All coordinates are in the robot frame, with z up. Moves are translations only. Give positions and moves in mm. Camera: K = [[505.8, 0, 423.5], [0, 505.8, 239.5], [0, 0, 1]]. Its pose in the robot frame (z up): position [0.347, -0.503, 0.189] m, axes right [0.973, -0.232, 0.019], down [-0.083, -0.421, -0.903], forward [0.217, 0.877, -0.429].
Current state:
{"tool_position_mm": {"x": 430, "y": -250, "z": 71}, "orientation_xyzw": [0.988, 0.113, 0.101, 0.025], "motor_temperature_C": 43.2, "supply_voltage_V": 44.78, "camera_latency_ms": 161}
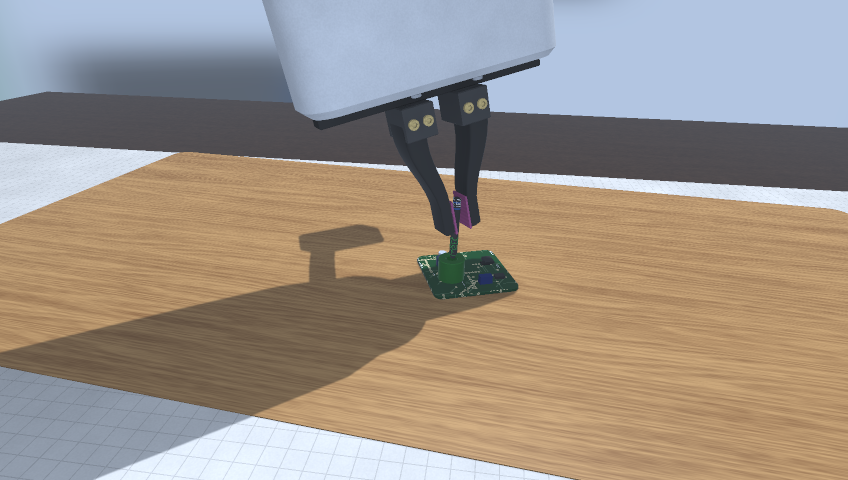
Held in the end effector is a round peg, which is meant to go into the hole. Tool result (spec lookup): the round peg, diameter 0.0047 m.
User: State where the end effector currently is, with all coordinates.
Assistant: {"x": 430, "y": -250, "z": 71}
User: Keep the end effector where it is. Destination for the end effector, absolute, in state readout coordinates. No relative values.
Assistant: {"x": 430, "y": -250, "z": 71}
